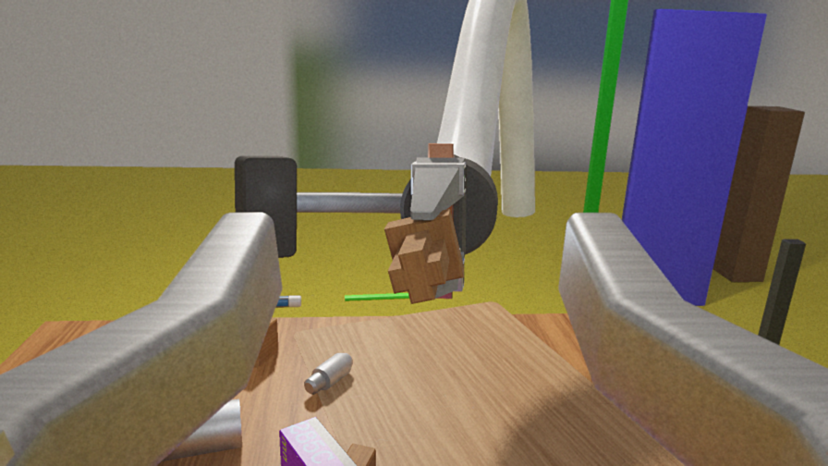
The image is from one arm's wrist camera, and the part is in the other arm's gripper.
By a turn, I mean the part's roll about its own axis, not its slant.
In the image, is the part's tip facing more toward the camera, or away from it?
toward
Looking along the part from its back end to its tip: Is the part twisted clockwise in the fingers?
yes
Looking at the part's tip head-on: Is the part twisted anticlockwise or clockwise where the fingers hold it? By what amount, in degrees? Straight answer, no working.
13.5 degrees anticlockwise
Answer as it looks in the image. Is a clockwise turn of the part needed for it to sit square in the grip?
yes
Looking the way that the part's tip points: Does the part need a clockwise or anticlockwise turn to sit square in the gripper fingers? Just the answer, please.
anticlockwise
